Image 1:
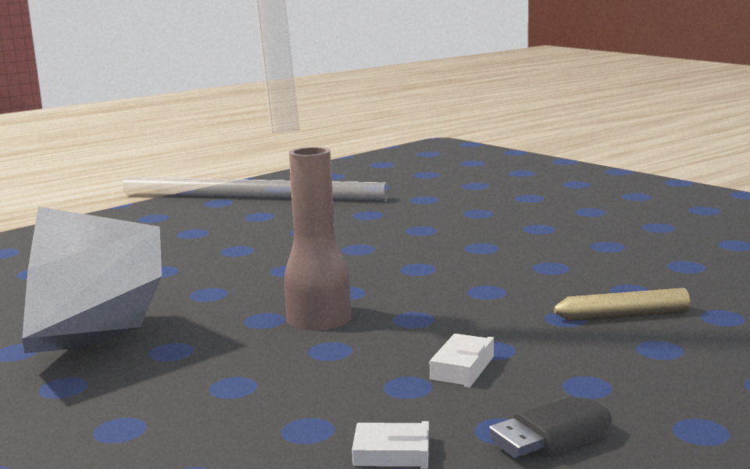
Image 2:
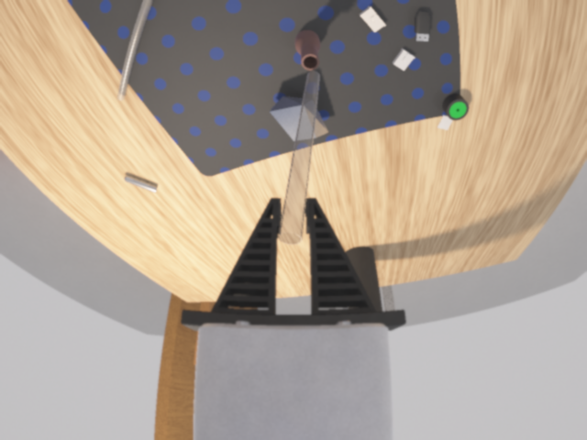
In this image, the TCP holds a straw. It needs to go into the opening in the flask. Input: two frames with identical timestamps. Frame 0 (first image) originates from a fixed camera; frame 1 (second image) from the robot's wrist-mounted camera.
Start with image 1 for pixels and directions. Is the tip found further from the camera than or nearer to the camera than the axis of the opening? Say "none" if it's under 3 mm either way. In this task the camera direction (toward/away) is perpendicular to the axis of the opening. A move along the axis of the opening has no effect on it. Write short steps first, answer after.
Image 1: tip at (285, 130), opening at (309, 151)
Image 2: tip at (313, 76), opening at (310, 62)
Let g be the gap along the axis, d the offset away from image 1's camera, and s the offset to the right in image 1
s ≈ -8.3 mm
In image 1 it looks 7.7 mm out along the axis: 0.98 g + 0.21 d = 7.7
In image 2 it looks 1.0 mm across the axis (right is positive): -0.91 d + 0.42 s = 1.0
Solving: g = 8.9 mm, d = -4.9 mm
Answer: Nearer
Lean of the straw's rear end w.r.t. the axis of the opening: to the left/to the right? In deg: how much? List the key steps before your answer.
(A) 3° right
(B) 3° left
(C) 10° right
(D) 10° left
Tip at (285, 130)
30 mm back along its center line: (275, 46)
If it were straight, that would be at (280, 46)
The difference has a component of 4.4 px to the left
At about 2.84 px/mm, that's 4.4 / 2.84 = 1.5 mm
Its rear end leans asin(1.5 / 30) = 3° that way, so its tip points to the right
Answer: B
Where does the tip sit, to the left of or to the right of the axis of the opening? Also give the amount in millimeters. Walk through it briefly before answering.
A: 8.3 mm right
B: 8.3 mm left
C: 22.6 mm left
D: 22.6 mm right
Tip at (285, 130), opening at (309, 151)
Gap along the axis ≈ 9.0 mm
Pushed straight in, it lands at (287, 155)
Its miss has a component of 22.8 px to the left
Scale that way ≈ 2.74 px/mm
Offset = 22.8 / 2.74 = 8.3 mm
Answer: B
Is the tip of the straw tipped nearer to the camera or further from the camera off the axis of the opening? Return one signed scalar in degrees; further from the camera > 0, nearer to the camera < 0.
-6
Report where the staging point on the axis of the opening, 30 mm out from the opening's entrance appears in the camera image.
(305, 69)
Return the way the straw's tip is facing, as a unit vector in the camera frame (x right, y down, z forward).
[0.10, 0.98, 0.19]
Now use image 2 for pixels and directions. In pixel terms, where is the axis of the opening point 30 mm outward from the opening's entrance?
(312, 76)
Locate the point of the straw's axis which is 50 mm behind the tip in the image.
(309, 106)
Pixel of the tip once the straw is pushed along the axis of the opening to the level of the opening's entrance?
(312, 72)
